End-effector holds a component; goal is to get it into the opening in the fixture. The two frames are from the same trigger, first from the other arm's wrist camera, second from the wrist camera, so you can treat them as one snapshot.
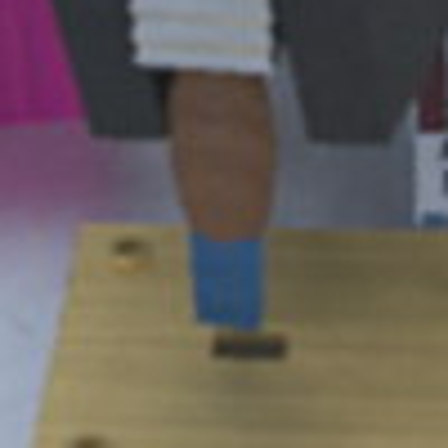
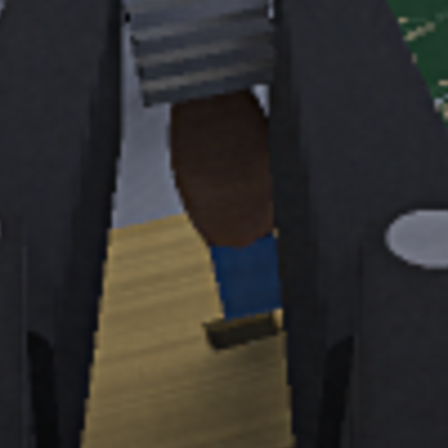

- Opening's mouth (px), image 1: [249, 343]
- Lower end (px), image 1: [231, 316]
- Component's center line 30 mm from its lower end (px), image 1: [216, 31]
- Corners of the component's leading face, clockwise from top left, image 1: [202, 301], [267, 307], [260, 331], [195, 325]
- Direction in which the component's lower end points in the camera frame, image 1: [0.08, 0.71, 0.70]
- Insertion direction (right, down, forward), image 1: [0.08, 0.71, 0.70]
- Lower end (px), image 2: [253, 304]
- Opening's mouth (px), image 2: [242, 328]
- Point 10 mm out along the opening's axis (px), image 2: [227, 260]
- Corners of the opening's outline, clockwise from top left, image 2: [203, 324], [270, 306], [282, 332], [213, 351]
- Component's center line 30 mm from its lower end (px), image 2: [205, 62]
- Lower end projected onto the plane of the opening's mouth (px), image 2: [257, 324]
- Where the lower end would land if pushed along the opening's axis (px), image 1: [232, 342]
